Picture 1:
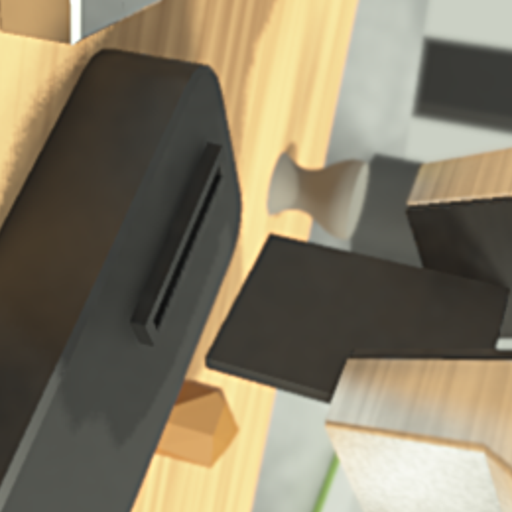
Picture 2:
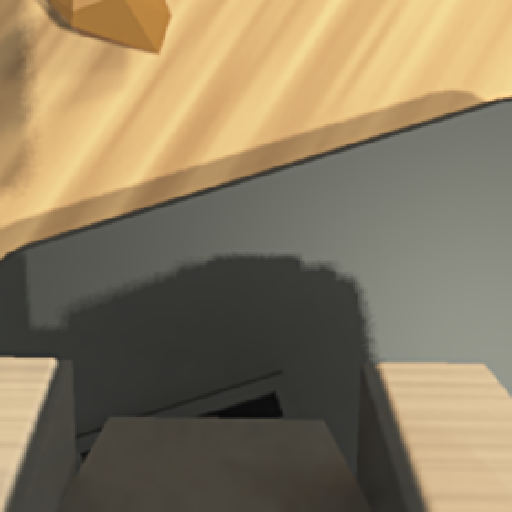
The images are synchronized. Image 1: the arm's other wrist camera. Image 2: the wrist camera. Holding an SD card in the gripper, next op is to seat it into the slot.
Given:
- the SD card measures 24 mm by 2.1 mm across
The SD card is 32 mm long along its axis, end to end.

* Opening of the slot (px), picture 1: [190, 244]
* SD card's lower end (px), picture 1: [238, 296]
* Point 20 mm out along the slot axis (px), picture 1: [337, 279]
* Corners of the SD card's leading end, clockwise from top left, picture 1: [268, 232], [268, 243], [204, 368], [203, 357]
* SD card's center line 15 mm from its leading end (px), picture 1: [352, 325]
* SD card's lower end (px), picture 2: [216, 427]
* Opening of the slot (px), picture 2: [181, 435]
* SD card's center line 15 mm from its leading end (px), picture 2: [215, 467]
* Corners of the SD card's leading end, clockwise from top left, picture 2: [109, 416], [323, 419], [323, 439], [109, 436]
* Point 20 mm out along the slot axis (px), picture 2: [173, 489]
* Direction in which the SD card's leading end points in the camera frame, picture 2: [0.02, 0.18, 0.98]
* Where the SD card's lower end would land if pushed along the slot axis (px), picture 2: [216, 410]
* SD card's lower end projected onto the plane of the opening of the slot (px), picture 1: [179, 281]

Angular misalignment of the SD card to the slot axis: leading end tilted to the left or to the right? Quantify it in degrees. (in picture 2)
0 degrees

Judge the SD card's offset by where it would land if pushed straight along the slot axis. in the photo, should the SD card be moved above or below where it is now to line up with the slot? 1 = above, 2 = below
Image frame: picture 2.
2

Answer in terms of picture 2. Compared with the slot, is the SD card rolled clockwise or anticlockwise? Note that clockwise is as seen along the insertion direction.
Clockwise

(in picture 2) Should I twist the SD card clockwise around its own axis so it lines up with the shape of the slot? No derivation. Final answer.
No

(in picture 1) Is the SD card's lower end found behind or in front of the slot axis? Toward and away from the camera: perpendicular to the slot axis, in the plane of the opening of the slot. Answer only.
In front

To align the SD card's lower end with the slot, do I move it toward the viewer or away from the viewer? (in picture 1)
Away
